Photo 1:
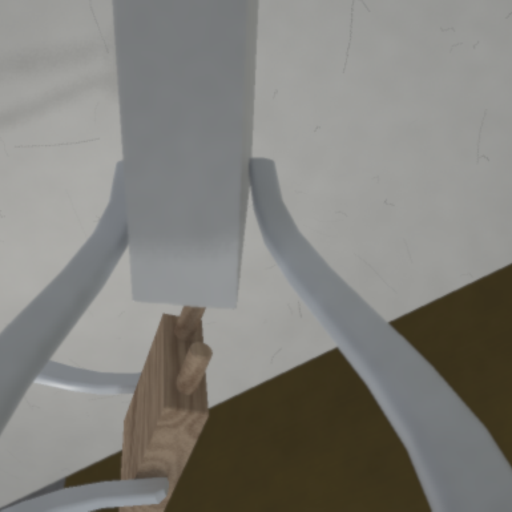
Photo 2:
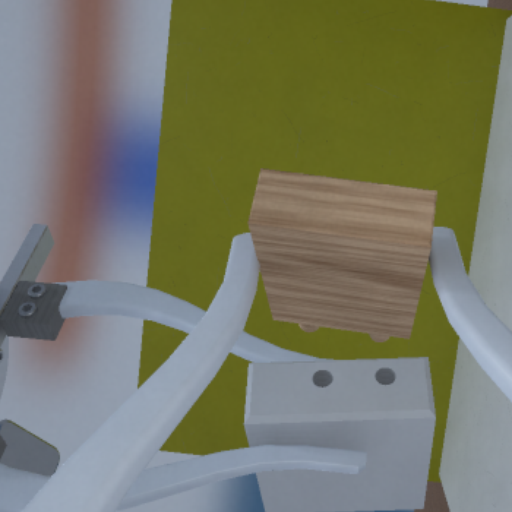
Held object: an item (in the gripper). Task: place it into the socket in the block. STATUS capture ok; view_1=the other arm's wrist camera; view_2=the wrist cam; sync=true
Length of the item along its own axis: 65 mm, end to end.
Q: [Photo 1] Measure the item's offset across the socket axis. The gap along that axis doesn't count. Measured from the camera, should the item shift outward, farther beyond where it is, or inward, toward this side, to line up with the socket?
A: Outward
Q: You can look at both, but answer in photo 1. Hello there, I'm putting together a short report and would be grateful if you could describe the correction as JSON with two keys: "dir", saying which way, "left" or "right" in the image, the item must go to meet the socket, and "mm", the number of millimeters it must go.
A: {"dir": "right", "mm": 3}
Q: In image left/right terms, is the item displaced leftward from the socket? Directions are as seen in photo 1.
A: Yes
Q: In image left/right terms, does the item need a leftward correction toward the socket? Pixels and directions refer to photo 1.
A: No
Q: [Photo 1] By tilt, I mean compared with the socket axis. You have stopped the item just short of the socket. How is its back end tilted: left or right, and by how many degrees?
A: Left, 17°
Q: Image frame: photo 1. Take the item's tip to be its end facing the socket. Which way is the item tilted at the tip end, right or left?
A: Right
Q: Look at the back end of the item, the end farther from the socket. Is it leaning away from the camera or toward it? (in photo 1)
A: Away
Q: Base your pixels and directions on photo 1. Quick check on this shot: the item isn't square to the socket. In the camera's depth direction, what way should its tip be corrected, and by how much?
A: Away from the camera, 2°
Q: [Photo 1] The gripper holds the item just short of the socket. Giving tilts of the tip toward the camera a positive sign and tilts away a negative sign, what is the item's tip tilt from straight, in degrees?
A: +2°
